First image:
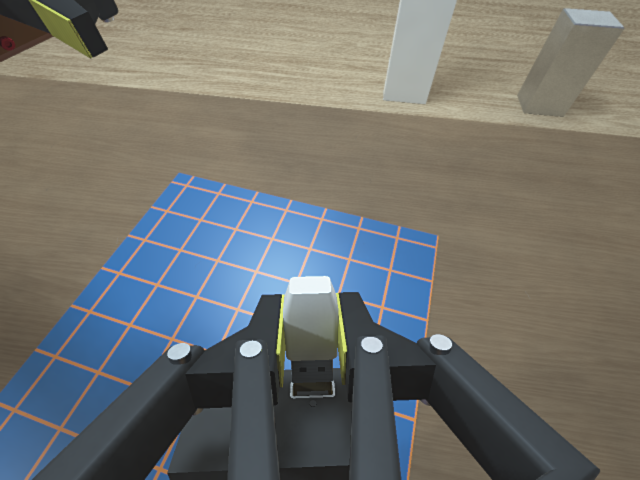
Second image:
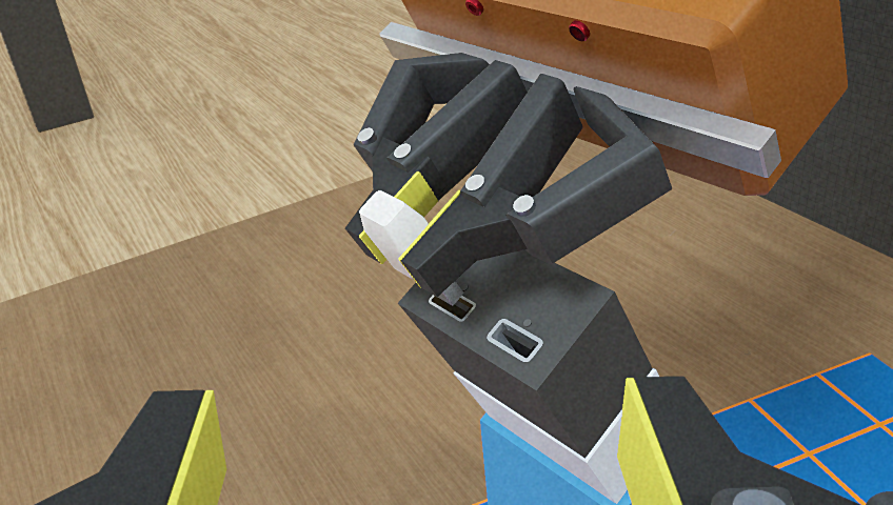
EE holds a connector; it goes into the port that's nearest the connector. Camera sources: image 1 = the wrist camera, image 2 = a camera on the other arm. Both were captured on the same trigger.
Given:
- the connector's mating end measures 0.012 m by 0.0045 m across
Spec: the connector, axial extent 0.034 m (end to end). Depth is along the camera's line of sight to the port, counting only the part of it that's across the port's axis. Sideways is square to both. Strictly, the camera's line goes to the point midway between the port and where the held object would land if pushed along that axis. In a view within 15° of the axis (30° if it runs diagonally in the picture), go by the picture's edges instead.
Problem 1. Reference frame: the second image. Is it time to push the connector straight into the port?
Yes. It's lined up and straight, so push it straight in.
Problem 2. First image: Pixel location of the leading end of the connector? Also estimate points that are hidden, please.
(312, 376)
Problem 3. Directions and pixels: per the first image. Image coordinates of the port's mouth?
(312, 388)
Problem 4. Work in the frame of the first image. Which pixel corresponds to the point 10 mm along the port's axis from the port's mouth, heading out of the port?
(312, 366)
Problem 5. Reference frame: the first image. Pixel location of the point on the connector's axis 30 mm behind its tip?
(310, 296)
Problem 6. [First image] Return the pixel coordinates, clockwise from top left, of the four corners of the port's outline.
(292, 382), (331, 381), (333, 395), (292, 396)
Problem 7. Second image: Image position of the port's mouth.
(451, 303)
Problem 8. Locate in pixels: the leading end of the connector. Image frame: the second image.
(443, 290)
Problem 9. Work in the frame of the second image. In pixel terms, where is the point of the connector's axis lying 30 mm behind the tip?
(389, 218)
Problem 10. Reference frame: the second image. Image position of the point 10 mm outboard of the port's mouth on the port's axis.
(435, 281)
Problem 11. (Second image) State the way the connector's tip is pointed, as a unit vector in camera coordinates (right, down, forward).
[0.40, 0.58, 0.71]
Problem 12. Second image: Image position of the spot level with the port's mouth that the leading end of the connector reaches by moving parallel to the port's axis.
(452, 302)
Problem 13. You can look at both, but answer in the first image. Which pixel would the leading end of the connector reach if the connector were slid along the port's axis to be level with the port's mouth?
(312, 389)
